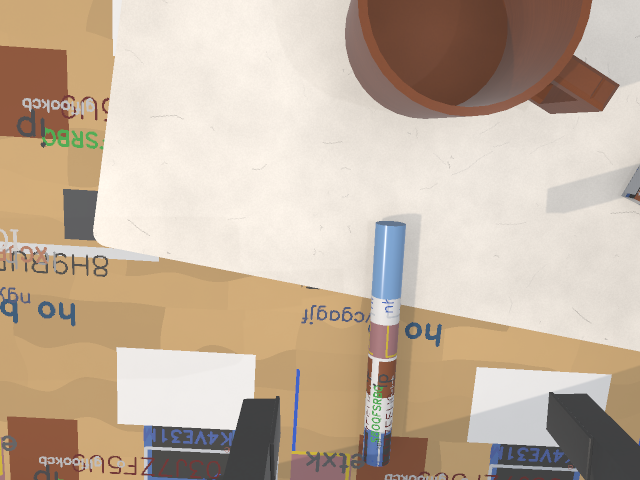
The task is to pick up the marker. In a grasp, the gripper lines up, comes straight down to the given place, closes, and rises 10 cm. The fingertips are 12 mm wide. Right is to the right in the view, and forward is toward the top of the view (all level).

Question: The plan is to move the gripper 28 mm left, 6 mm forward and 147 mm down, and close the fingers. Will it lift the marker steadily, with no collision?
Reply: No

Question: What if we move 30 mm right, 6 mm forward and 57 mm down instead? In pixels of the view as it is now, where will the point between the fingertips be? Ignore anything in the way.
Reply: (465, 322)

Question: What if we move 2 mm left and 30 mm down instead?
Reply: (391, 367)
